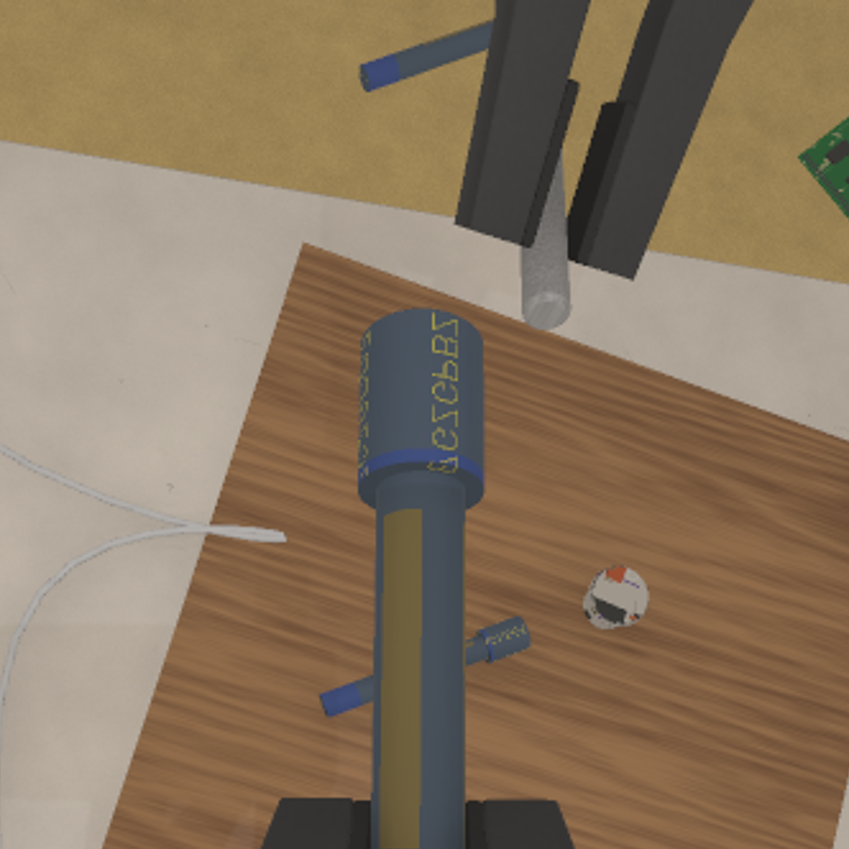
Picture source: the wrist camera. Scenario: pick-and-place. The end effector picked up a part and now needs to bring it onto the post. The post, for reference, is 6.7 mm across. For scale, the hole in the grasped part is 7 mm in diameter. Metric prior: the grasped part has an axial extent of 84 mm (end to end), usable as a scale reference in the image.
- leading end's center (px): (422, 345)
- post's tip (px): (546, 316)
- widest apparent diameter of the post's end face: 38 px
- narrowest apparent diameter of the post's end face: 28 px
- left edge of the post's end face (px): (528, 317)
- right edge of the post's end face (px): (565, 314)
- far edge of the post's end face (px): (546, 329)
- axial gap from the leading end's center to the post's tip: 24 mm
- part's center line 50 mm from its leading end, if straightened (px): (418, 771)
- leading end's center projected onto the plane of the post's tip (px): (423, 182)
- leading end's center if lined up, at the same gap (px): (553, 462)

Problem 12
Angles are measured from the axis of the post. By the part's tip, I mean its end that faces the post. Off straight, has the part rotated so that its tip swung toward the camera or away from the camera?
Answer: Toward the camera

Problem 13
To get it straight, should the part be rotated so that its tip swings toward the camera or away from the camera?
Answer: Away from the camera

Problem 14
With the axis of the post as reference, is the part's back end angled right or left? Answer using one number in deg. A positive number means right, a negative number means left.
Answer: -1

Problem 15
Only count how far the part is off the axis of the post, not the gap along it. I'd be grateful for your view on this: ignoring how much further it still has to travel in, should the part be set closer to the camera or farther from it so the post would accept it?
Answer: farther

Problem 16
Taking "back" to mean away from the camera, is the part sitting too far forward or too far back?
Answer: too far forward
